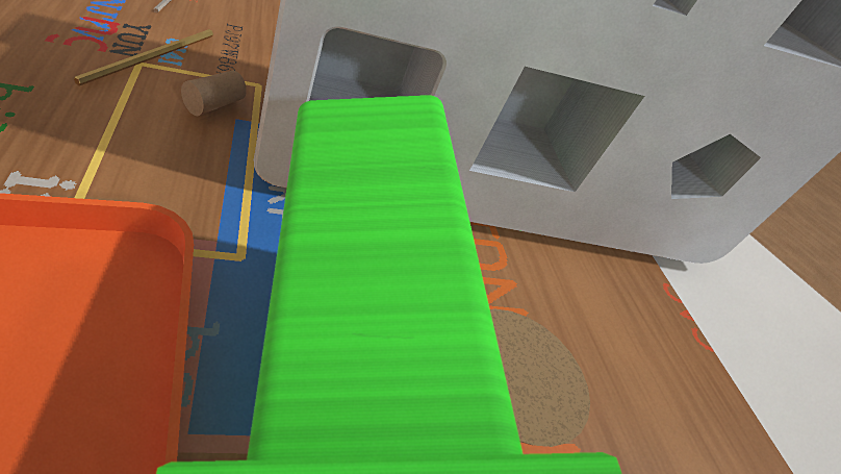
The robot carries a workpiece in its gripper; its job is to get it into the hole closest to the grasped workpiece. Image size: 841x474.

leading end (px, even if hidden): [371, 153]
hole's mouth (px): [371, 94]
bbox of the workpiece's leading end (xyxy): [301, 96, 438, 202]
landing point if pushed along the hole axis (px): [368, 94]
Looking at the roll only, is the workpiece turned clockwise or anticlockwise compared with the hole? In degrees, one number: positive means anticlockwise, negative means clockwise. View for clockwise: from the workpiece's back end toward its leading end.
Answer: 18
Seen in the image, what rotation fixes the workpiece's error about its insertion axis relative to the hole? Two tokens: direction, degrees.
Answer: clockwise 18
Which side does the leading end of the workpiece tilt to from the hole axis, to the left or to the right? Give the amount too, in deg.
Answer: right, 1°
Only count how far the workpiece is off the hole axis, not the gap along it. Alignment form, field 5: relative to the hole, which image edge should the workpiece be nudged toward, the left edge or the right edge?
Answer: Right edge
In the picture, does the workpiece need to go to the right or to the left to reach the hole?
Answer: It needs to go to the right.
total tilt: 1°
